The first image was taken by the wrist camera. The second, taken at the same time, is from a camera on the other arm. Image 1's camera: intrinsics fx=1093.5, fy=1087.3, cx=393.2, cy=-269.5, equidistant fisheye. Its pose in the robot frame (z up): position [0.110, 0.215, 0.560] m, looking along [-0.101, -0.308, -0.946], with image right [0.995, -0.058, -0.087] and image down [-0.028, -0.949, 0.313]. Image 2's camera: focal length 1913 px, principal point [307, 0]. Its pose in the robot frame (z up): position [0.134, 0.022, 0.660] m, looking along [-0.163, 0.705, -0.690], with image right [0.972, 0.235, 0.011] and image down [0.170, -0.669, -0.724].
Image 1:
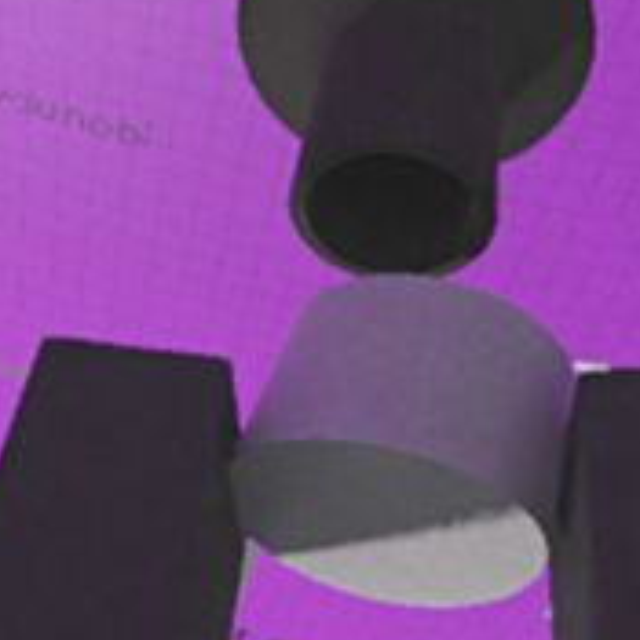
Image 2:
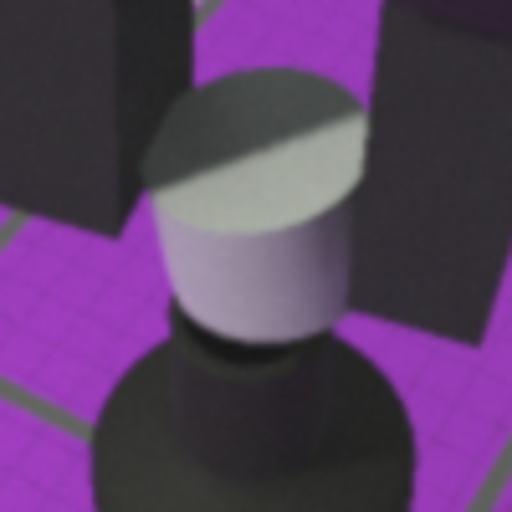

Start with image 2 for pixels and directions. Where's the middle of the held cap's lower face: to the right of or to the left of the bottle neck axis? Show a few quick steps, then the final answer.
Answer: Leading end at [280, 255], bottle neck at [251, 308]
Gap along the axis ≈ 14.8 mm
Pushed straight on, it lands at [279, 340]
Its miss has a component of 28.6 px to the right
Scale that way ≈ 9.11 px/mm
Offset = 28.6 / 9.11 = 3.1 mm
=> Right
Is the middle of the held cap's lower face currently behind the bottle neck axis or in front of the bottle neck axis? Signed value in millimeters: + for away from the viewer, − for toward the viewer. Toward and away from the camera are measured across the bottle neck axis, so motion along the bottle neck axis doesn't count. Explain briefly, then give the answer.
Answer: Image 2: leading end at [280, 255], bottle neck at [251, 308]
Image 1: leading end at [430, 369], bottle neck at [392, 217]
Let g be the gap along the axis, d the offset away from image 2's camera, and s the offset to the right in image 2
s ≈ 3.1 mm
In image 2 it looks 5.4 mm out along the axis: 0.6 g + 0.8 d - 0.01 s = 5.4
In image 1 it looks 12.3 mm out along the axis: 0.7 g - 0.66 d - 0.29 s = 12.3
Solving: g = 14.8 mm, d = -4.3 mm
=> -4.3
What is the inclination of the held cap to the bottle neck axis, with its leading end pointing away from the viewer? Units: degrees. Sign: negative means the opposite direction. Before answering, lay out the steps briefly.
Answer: Leading end at [280, 255]
10 mm back along its center line: [265, 188]
If it were straight, that would be at [280, 192]
The difference has a component of 4.4 px away from the viewer
At about 7.61 px/mm, that's 4.4 / 7.61 = 0.6 mm
Its back end leans asin(0.6 / 10) = 3° that way, so its leading end points toward the viewer
=> -3
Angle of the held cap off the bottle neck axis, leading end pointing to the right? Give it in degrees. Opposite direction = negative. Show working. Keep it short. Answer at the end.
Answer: Leading end at [280, 255]
10 mm back along its center line: [265, 188]
If it were straight, that would be at [280, 192]
The difference has a component of 14.5 px to the left
At about 9.98 px/mm, that's 14.5 / 9.98 = 1.5 mm
Its back end leans asin(1.5 / 10) = 9° that way, so its leading end points to the right
=> 9
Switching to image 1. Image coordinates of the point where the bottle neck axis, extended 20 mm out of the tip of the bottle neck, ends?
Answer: [368, 393]
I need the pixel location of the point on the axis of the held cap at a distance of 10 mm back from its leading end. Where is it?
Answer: [400, 467]
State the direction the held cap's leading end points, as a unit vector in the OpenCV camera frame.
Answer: [0.24, -0.30, 0.92]
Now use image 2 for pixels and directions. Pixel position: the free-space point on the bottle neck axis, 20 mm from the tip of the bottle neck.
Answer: [249, 190]
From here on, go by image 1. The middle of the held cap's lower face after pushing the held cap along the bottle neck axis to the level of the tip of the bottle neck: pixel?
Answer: [440, 244]
